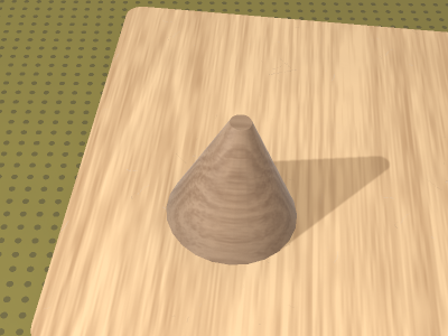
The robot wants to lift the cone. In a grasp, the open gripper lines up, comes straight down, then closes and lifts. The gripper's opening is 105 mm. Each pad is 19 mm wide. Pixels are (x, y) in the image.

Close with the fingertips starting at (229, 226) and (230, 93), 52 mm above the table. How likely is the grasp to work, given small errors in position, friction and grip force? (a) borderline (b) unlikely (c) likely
a
